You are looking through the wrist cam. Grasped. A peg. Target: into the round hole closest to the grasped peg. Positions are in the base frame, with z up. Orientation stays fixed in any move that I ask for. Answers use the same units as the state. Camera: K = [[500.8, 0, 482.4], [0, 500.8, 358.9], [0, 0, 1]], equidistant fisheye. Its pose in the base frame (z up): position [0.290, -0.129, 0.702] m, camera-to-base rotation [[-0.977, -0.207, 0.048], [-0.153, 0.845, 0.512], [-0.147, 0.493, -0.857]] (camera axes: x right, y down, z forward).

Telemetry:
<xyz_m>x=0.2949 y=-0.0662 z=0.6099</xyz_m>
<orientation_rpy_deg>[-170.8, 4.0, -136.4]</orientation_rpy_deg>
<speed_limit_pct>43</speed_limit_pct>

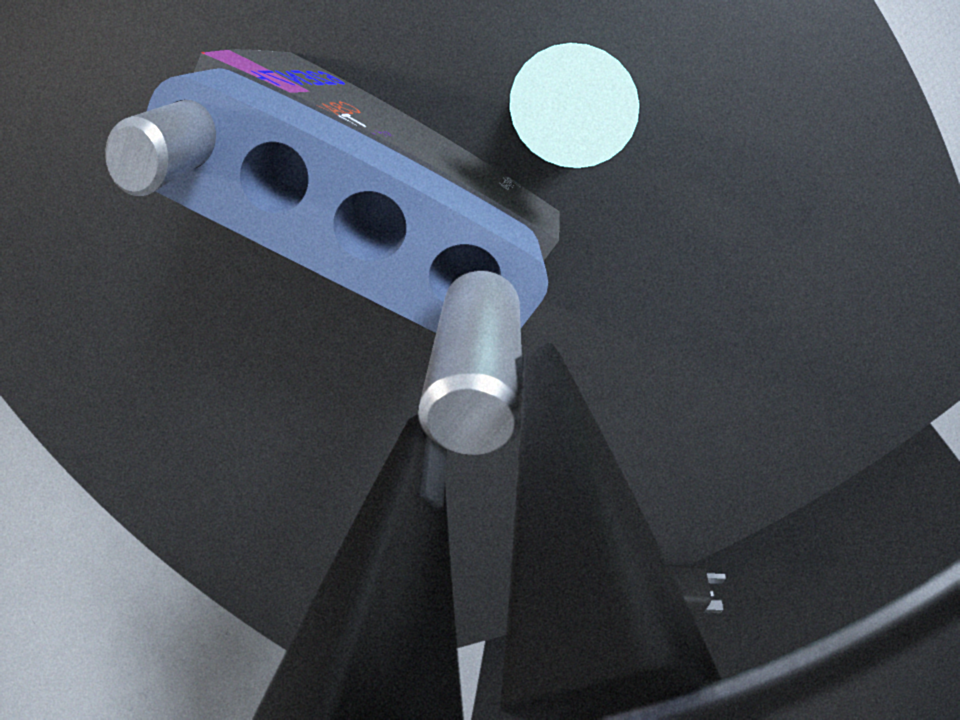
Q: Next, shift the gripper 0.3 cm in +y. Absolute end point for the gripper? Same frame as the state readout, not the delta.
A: x=0.2949 y=-0.0632 z=0.6099
